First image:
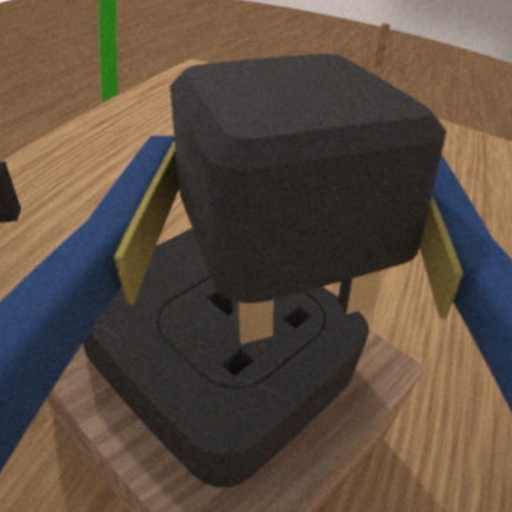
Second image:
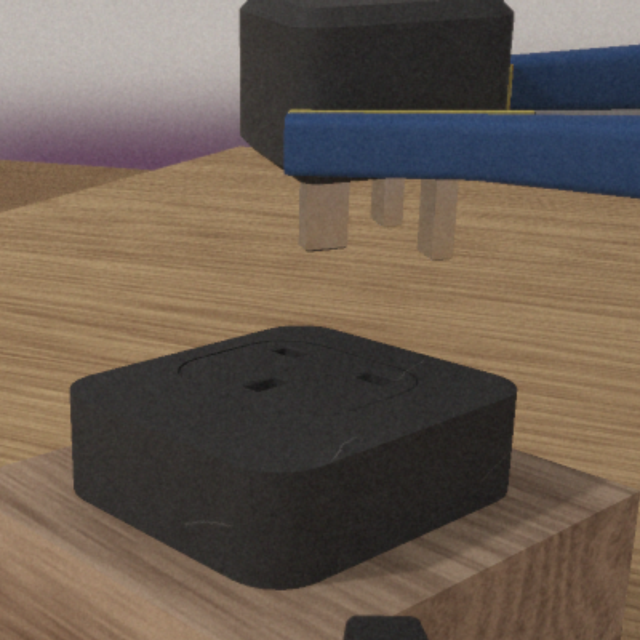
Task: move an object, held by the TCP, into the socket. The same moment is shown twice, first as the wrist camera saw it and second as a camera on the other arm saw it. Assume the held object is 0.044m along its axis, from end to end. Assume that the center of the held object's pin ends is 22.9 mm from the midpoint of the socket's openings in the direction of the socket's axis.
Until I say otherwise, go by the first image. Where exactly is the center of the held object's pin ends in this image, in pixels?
(288, 288)
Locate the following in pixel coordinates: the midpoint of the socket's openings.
(242, 317)
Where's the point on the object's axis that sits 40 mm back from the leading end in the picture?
(296, 108)
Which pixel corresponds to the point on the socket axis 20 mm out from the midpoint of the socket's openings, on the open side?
(247, 260)
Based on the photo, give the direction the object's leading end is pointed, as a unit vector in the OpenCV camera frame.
[-0.03, 0.82, 0.58]
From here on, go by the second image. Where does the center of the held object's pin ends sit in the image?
(361, 244)
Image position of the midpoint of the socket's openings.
(295, 374)
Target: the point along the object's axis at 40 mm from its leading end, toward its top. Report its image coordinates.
(370, 18)
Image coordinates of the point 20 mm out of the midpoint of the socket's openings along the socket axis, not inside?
(298, 269)
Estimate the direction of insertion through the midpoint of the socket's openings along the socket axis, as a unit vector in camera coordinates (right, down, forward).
[0.02, 0.94, 0.34]
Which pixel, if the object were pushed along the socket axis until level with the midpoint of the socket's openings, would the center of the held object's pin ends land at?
(356, 362)
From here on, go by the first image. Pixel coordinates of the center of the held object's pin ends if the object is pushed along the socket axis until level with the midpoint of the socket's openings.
(276, 354)
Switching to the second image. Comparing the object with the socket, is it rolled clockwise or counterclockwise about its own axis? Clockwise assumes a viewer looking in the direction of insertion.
clockwise
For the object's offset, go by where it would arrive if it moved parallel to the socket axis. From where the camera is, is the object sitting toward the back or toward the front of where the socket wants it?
back
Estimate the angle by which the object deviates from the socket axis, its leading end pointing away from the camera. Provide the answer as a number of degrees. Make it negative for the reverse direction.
+5.1
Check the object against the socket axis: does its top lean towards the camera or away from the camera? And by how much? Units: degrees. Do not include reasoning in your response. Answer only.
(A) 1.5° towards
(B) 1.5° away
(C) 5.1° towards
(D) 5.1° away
C
